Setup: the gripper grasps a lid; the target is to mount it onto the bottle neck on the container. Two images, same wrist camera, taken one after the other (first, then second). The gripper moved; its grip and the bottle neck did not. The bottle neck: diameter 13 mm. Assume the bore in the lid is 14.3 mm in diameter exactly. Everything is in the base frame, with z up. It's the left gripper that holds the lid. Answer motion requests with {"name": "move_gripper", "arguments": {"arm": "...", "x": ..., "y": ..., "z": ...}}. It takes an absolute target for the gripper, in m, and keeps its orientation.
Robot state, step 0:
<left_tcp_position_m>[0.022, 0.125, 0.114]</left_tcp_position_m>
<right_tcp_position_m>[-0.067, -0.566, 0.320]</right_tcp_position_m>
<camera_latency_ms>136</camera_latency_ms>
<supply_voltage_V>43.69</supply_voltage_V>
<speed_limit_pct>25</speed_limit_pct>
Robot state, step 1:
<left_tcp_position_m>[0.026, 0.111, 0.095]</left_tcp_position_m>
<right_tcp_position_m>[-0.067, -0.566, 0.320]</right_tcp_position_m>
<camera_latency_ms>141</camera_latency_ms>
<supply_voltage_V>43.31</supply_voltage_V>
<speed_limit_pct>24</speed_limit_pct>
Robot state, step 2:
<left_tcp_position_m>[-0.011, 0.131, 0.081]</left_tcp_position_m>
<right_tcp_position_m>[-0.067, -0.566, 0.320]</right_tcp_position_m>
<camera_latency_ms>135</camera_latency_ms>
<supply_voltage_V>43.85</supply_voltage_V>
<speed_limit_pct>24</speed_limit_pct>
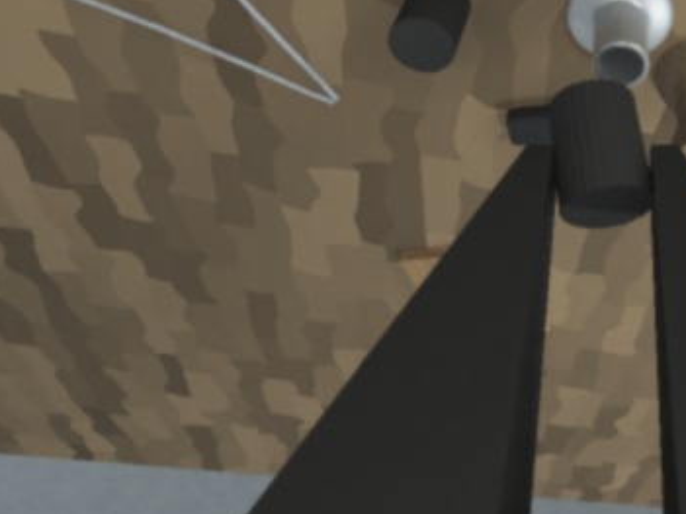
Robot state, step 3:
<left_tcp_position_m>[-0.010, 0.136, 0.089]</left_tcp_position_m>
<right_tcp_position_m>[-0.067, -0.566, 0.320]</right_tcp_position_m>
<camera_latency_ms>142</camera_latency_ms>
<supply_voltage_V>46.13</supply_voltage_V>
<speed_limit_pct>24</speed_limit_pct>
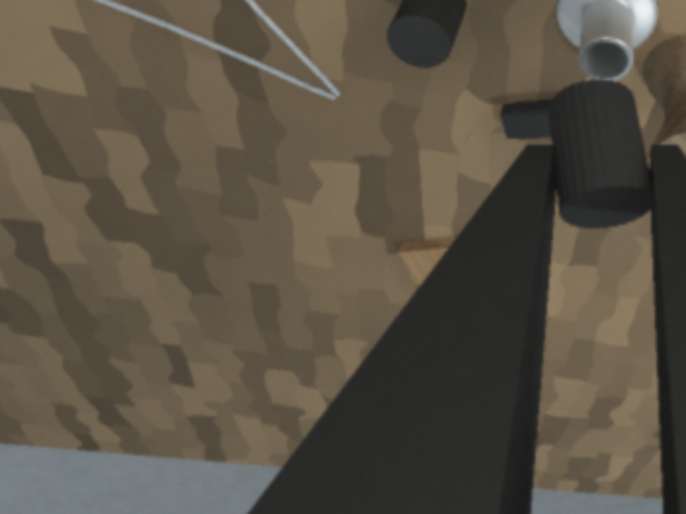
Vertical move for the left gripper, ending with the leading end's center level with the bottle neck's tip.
{"name": "move_gripper", "arguments": {"arm": "left", "x": -0.010, "y": 0.136, "z": 0.077}}
